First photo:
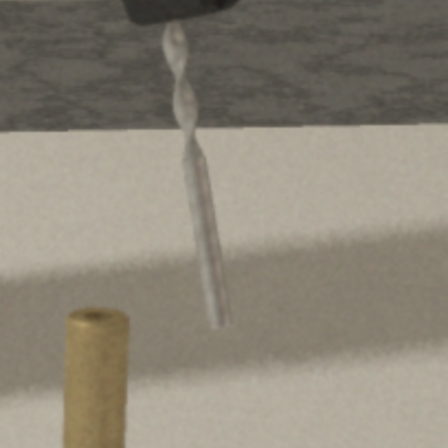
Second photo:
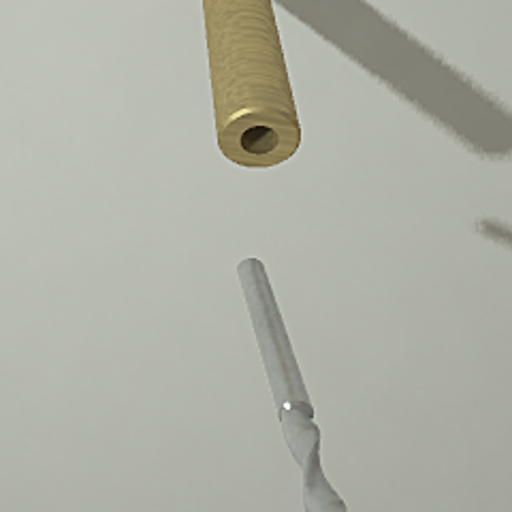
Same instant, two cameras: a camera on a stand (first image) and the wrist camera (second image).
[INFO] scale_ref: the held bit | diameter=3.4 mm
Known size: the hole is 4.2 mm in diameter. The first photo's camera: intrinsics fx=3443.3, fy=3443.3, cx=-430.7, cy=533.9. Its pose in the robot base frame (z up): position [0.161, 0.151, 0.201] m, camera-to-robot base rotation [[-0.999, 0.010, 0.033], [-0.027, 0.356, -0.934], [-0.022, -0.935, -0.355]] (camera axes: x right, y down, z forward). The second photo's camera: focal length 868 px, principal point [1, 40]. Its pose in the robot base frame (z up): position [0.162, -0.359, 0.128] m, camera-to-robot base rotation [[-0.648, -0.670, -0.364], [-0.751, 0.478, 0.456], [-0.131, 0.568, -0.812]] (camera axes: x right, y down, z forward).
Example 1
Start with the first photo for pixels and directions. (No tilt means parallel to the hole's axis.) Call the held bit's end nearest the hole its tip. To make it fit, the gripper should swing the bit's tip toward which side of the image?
Left
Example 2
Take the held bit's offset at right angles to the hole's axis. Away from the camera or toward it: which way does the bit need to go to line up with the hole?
away
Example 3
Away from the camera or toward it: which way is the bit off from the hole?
toward
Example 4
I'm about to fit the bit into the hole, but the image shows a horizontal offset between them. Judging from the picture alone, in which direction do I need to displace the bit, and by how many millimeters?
Left, 17.5 mm.
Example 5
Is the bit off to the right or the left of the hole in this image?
The right
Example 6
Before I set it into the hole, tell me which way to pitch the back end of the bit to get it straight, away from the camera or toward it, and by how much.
Toward the camera by 10°
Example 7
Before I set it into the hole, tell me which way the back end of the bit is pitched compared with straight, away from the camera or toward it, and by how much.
Away from the camera by 10°
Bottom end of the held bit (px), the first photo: [221, 327]
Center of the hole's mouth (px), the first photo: [98, 315]
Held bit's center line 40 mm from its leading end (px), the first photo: [175, 49]
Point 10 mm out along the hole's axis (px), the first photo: [100, 249]
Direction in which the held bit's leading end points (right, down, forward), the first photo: [0.19, 0.97, 0.15]
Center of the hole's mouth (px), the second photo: [259, 140]
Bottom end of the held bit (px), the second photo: [250, 268]
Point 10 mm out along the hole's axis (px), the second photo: [269, 204]
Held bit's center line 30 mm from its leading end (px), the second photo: [310, 458]
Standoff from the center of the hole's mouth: 1.5 mm
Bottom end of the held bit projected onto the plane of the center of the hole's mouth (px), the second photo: [249, 259]
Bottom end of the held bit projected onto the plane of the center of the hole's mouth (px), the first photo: [220, 337]
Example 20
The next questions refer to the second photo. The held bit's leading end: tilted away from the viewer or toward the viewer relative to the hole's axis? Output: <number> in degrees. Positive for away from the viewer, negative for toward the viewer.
14
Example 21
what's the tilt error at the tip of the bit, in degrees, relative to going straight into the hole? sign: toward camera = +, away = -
-14°
